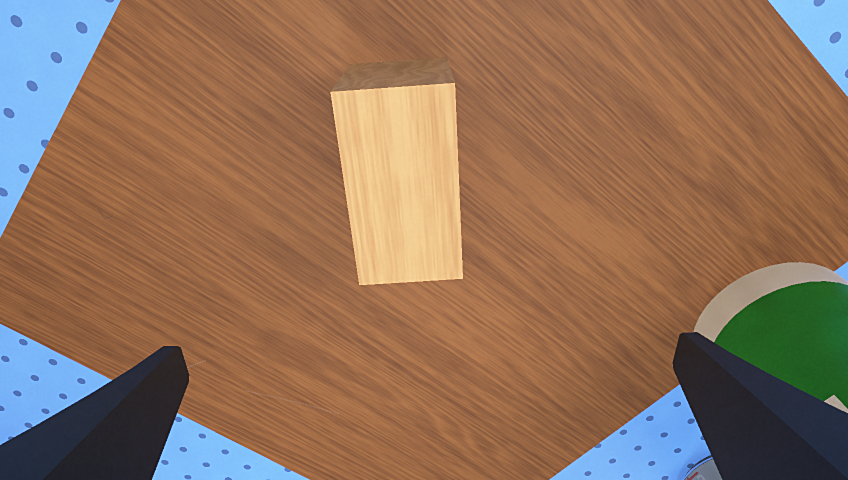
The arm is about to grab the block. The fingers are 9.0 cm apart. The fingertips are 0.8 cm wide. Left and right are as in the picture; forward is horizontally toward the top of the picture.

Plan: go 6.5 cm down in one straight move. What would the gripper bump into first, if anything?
Nothing
